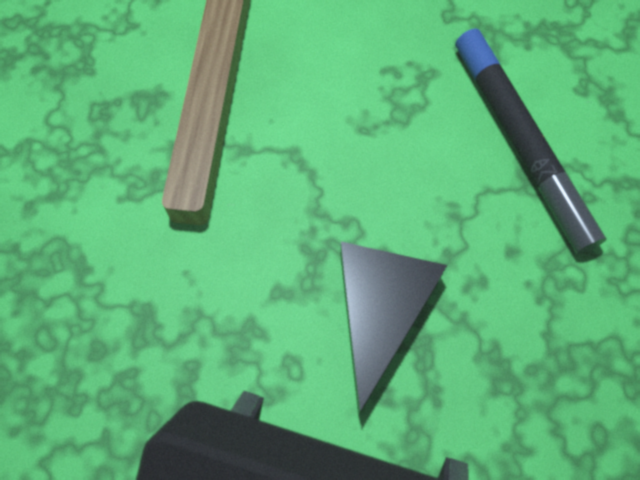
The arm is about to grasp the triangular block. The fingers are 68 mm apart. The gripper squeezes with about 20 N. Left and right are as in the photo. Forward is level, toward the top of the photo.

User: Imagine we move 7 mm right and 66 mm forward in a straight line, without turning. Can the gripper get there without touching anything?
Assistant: Yes
